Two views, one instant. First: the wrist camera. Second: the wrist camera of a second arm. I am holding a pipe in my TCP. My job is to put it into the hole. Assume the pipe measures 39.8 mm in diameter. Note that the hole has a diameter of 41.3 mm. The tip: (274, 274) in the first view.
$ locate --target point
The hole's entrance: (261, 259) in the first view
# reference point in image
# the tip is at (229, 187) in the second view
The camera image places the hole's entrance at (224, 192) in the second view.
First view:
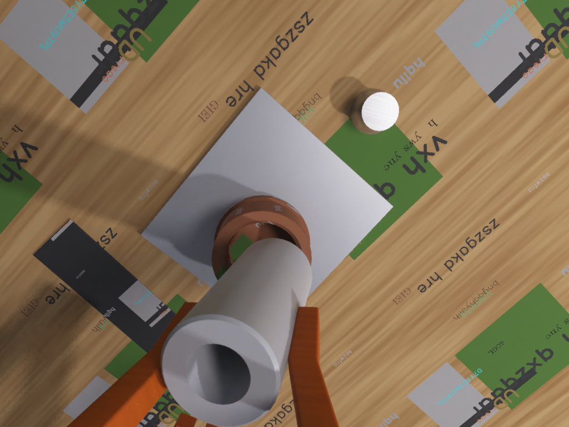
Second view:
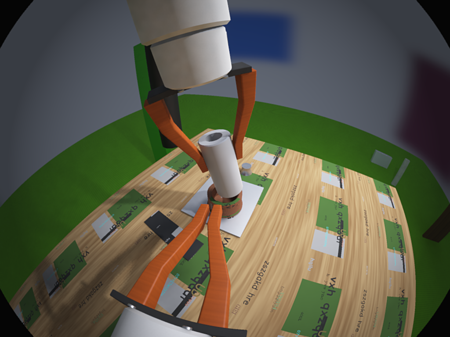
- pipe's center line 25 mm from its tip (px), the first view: (263, 293)
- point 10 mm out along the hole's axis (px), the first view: (261, 266)
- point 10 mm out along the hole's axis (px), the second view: (224, 187)
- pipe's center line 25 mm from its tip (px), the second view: (225, 175)
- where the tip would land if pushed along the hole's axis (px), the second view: (229, 193)
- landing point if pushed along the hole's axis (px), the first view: (274, 265)
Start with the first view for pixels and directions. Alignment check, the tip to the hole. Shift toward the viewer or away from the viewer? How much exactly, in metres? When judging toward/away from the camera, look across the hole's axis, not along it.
toward, 0.0039 m
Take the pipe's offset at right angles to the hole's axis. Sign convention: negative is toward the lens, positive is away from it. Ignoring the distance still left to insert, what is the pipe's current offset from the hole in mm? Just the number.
3.9
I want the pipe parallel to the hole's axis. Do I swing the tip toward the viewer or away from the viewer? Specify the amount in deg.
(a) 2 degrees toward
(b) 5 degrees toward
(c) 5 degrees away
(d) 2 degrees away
a
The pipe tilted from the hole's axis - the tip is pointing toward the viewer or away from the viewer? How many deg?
away, 2 degrees
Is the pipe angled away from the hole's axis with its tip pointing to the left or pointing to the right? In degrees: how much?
right, 13 degrees
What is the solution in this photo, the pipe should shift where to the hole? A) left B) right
A
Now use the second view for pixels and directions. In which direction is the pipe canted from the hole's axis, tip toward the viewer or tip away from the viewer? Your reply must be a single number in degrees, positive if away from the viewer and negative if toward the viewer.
1
